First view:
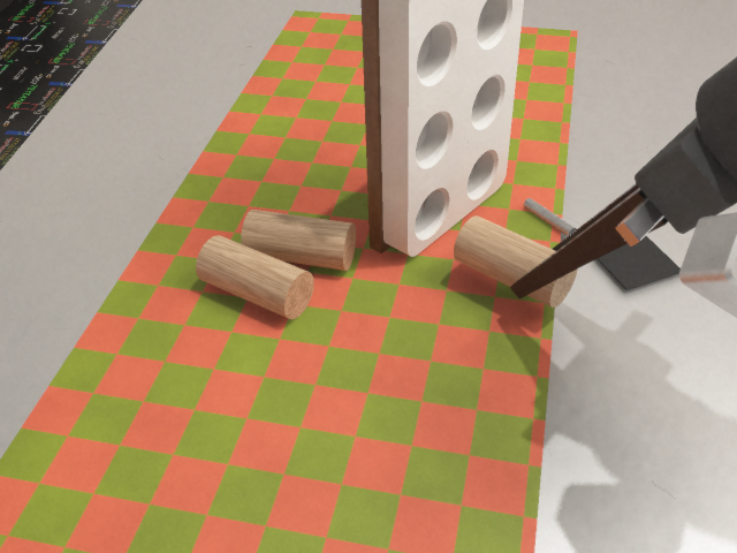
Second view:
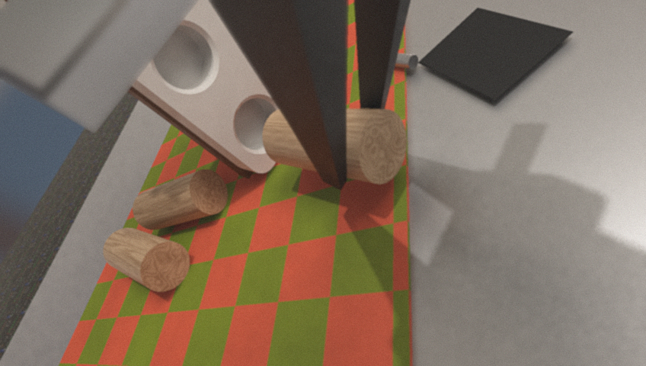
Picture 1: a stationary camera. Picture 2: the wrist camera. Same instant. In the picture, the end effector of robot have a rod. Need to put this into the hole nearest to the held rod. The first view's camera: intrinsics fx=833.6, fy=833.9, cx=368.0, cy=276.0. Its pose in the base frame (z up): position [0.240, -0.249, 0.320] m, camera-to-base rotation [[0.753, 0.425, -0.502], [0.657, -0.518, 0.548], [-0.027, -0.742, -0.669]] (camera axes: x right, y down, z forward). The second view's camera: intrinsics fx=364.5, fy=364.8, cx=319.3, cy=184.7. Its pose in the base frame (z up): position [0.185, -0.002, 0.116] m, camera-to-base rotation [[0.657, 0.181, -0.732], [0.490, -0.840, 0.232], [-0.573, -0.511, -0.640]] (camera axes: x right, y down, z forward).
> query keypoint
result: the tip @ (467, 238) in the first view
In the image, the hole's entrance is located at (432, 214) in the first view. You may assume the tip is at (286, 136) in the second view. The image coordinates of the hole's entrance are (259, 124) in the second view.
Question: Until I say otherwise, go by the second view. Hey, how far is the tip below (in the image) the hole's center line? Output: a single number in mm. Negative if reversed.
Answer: 4.4
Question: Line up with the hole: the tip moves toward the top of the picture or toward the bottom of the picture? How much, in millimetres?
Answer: 4.4 mm up
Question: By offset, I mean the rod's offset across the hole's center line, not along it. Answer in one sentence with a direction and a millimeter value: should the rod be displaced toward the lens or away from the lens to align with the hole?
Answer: It should be displaced 2.6 mm away from the lens.
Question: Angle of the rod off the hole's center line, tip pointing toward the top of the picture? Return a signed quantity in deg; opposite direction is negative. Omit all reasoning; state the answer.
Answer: -1
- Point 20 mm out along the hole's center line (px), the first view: (460, 227)
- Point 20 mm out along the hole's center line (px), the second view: (280, 127)
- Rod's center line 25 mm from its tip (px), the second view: (319, 140)
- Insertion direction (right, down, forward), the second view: [-0.66, -0.18, 0.73]
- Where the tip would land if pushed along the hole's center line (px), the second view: (255, 132)
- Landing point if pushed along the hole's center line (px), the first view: (426, 218)
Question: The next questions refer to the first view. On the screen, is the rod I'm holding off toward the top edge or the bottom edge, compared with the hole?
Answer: bottom
